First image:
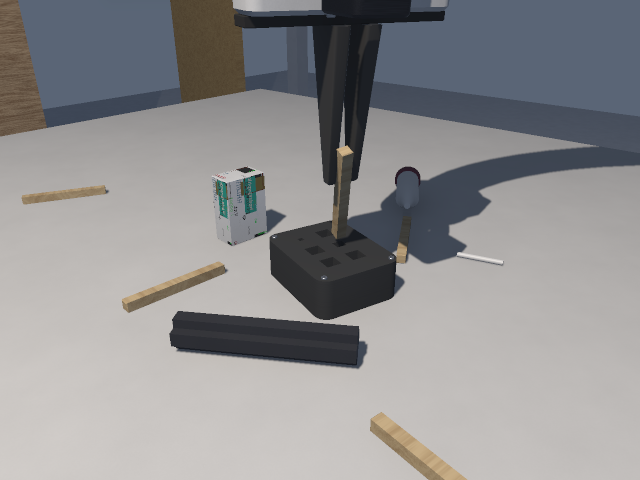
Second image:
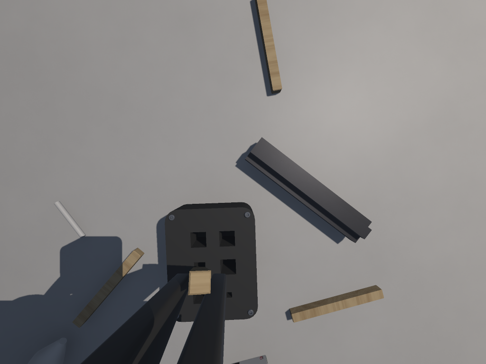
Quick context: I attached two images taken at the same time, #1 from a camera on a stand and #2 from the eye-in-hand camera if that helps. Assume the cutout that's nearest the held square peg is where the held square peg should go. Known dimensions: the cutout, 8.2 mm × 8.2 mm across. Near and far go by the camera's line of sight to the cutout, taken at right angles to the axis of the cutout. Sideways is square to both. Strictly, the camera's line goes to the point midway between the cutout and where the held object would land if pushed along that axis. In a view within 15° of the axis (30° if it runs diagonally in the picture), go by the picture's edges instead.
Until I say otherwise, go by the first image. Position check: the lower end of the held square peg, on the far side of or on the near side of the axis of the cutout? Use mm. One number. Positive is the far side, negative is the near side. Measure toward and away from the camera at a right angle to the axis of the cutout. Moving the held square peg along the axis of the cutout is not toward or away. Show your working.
The first image: tip at [338, 234], cutout at [339, 243]
The second image: tip at [198, 272], cutout at [199, 268]
Let g be the gap along the axis, d the offset away from the first image's camera, and s the offset to the right in the first image
s ≈ -0.8 mm
In the first image it looks 6.8 mm out along the axis: 0.9 g + 0.44 d = 6.8
In the second image it looks 3.0 mm out along the axis: 0.43 g + 0.89 d - 0.12 s = 3.0
Solving: g = 7.8 mm, d = -0.5 mm
Answer: -0.5

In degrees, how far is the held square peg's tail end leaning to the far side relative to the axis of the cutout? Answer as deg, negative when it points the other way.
-24
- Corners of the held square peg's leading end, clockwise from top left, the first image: [332, 233], [340, 229], [344, 236], [336, 239]
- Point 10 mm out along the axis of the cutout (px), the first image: [339, 231]
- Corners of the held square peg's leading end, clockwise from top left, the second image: [194, 267], [203, 267], [203, 277], [193, 278]
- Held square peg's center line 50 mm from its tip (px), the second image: [199, 277]
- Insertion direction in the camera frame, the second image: [-0.02, -0.03, 1.00]
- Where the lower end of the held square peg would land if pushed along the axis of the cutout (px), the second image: [200, 268]
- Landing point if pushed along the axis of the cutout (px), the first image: [338, 243]
